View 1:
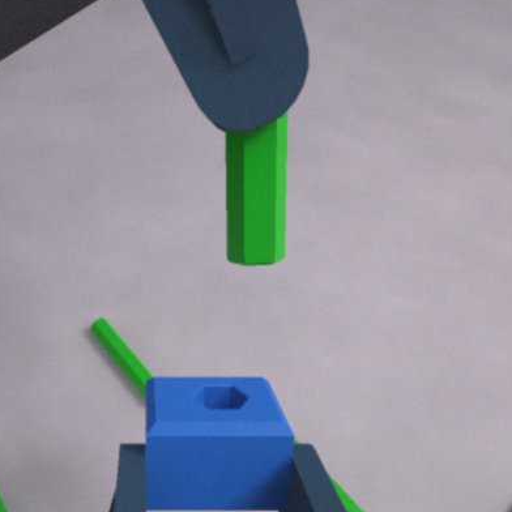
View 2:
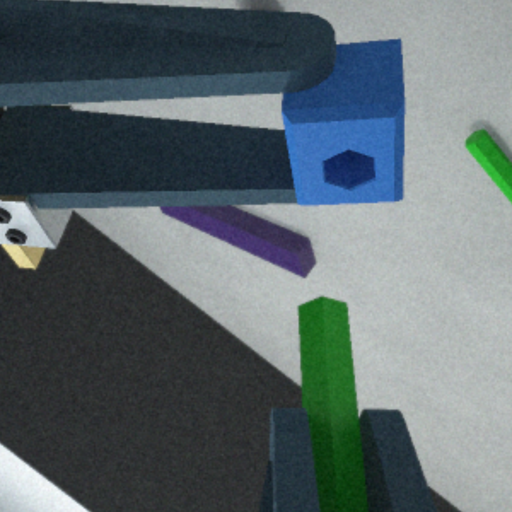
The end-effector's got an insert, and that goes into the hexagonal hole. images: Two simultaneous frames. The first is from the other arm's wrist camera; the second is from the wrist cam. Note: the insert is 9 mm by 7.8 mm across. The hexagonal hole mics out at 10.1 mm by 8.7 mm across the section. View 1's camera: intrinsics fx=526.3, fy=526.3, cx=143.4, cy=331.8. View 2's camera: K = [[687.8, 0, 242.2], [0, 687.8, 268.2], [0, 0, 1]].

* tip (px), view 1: (255,261)
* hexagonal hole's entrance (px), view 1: (220,396)
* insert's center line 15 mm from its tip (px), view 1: (256,160)
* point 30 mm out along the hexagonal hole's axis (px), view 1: (231,232)
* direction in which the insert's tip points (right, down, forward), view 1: [0.06, 0.95, 0.29]
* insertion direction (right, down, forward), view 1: [0.00, 0.93, 0.38]
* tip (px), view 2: (322,310)
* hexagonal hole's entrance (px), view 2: (349,170)
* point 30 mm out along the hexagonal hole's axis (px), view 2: (349,319)
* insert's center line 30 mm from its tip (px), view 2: (336,496)
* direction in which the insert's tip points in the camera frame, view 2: [0.01, -0.79, 0.61]
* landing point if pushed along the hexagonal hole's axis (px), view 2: (326,184)
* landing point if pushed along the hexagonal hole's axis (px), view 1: (243,408)

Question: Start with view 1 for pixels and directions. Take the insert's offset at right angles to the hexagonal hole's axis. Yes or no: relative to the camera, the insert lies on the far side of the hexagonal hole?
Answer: No

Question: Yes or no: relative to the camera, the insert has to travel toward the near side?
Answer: No

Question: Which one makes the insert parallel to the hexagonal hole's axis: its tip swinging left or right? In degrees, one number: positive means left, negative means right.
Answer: 4

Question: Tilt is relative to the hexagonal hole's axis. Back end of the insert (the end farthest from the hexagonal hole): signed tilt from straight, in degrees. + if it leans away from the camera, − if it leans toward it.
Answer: 4°

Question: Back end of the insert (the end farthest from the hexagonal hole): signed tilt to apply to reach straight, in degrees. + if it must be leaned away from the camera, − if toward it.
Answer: -4°

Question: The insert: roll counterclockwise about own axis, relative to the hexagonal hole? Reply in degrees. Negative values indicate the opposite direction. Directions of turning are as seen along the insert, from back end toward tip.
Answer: -3
